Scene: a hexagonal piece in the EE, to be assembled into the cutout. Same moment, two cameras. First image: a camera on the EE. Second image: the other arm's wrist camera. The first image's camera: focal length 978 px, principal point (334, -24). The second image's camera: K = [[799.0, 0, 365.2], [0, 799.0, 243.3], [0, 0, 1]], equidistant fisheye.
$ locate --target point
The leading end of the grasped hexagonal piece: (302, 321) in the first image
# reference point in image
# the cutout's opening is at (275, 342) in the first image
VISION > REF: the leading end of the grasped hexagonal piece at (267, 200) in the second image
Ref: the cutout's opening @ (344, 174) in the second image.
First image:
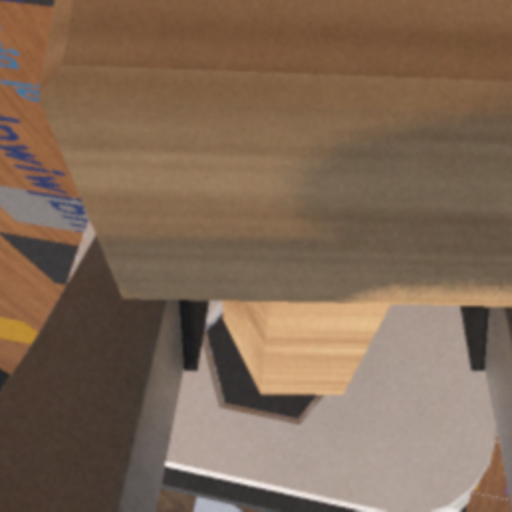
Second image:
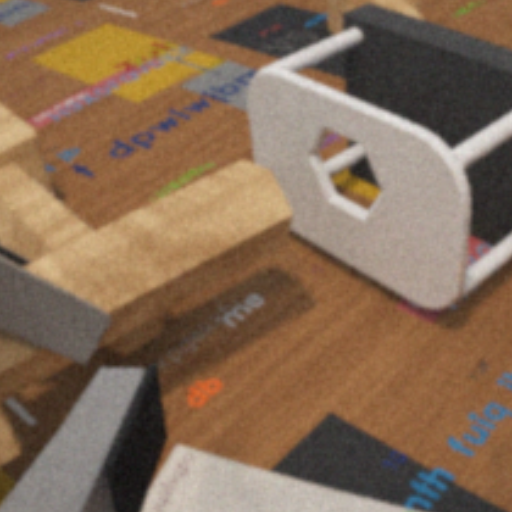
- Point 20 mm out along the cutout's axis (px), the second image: (287, 208)
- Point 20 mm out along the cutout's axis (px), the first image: (269, 312)
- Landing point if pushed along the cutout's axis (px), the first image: (306, 353)
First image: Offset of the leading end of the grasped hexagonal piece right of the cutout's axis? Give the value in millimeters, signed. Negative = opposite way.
5.3
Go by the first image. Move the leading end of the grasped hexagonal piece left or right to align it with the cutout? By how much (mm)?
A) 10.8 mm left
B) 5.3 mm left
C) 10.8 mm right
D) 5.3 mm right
B
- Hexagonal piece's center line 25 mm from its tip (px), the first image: (312, 278)
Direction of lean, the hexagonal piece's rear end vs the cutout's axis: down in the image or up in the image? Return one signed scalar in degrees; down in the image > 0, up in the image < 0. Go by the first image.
1
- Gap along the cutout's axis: 21.8 mm
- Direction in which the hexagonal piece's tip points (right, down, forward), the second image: [0.74, -0.43, 0.51]
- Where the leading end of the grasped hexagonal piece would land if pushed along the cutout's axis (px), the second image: (329, 164)
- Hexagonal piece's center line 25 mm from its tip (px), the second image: (183, 243)
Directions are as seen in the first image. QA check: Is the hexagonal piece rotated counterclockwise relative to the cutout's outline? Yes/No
Yes
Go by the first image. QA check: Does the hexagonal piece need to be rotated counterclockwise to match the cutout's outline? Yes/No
No
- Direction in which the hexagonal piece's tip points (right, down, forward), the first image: [-0.08, 0.53, 0.85]
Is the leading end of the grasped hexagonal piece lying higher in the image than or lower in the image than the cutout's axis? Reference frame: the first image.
Lower
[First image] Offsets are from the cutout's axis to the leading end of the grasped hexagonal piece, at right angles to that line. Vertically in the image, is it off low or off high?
Low
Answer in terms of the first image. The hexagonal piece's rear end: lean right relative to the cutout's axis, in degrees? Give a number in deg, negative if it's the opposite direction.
5
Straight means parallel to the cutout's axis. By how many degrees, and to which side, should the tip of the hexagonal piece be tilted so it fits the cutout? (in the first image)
5° to the right
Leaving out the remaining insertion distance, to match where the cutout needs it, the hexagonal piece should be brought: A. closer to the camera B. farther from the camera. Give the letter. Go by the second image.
A
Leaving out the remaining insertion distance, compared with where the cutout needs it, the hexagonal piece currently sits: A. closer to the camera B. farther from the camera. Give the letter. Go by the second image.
B
